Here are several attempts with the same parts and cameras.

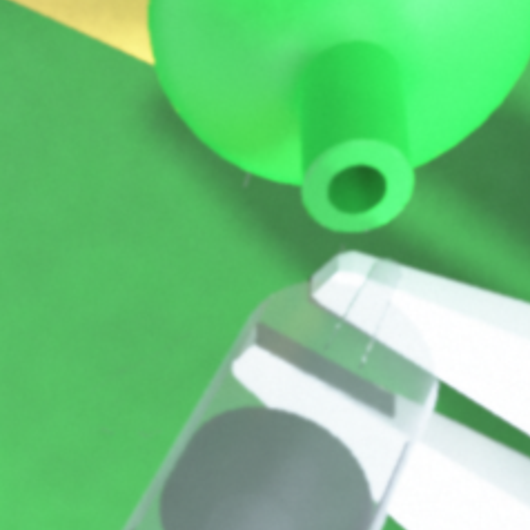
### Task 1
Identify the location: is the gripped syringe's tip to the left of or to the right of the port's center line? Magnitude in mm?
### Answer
2.5 mm right
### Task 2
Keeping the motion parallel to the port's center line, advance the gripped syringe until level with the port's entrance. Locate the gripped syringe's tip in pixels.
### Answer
(382, 219)

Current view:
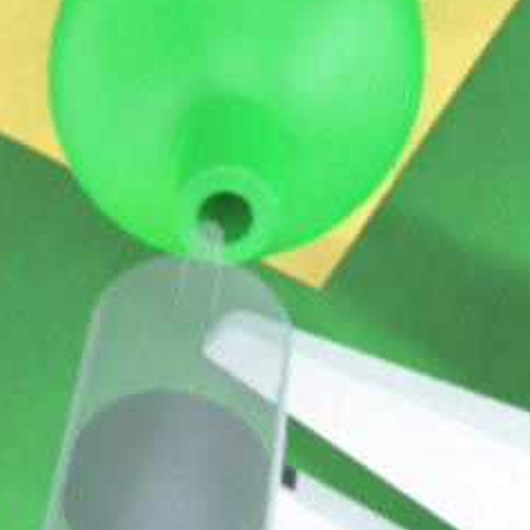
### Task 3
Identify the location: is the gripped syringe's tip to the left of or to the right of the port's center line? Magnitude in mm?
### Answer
1.8 mm left
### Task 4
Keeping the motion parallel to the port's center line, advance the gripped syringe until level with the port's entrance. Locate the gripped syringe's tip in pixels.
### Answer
(209, 208)

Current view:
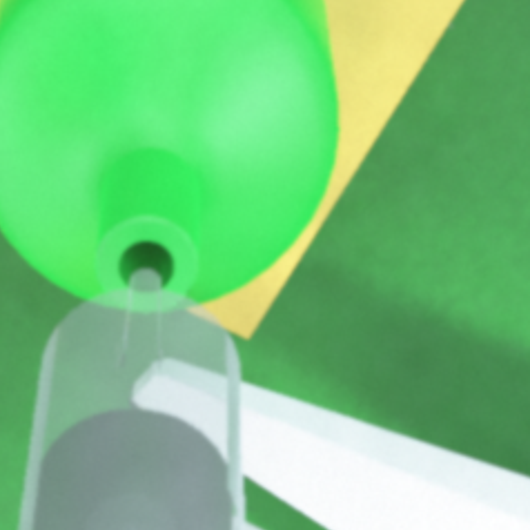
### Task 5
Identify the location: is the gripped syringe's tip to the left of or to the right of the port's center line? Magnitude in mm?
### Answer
0.0 mm
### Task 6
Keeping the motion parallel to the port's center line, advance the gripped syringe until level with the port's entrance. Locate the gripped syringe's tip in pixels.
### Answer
(146, 267)

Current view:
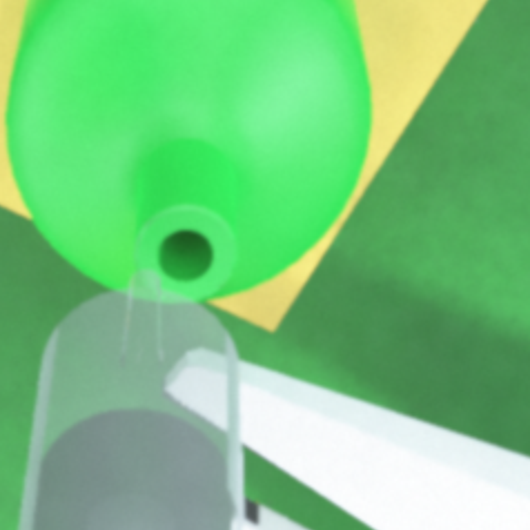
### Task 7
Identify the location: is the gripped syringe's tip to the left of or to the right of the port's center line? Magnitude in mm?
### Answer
4.6 mm left
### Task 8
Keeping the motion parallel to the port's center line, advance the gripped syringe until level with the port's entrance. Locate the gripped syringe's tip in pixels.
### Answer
(146, 257)
